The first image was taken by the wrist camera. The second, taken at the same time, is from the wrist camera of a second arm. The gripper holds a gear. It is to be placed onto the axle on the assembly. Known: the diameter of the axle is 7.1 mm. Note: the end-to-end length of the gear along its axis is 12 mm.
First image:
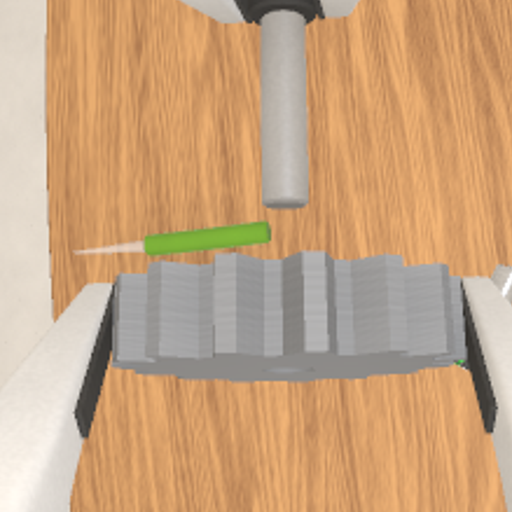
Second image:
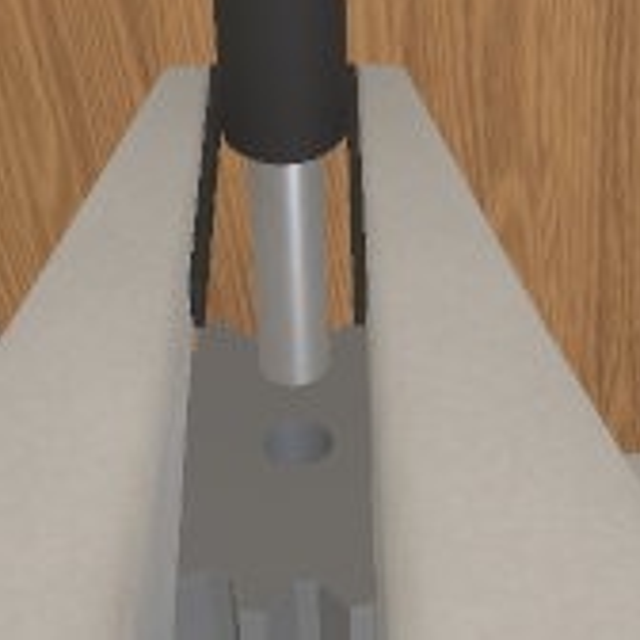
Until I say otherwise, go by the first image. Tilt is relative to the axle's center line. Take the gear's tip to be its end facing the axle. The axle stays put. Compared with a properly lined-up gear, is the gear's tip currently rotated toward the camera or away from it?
The tip is rotated 6° away from the camera.
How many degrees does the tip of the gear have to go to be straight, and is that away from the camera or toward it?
6°, toward the camera
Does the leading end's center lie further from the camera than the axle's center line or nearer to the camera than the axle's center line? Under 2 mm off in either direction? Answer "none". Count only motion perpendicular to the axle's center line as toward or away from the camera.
none
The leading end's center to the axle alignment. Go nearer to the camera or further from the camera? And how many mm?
further, 0.2 mm
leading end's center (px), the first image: [286, 290]
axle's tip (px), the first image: [285, 205]
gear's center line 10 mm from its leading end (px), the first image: [288, 357]
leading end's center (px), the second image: [298, 443]
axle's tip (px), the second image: [294, 364]
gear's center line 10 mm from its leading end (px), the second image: [301, 502]
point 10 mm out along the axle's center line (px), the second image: [297, 425]
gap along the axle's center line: 12.8 mm
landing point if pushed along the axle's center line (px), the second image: [294, 366]
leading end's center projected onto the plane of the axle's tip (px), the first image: [285, 205]
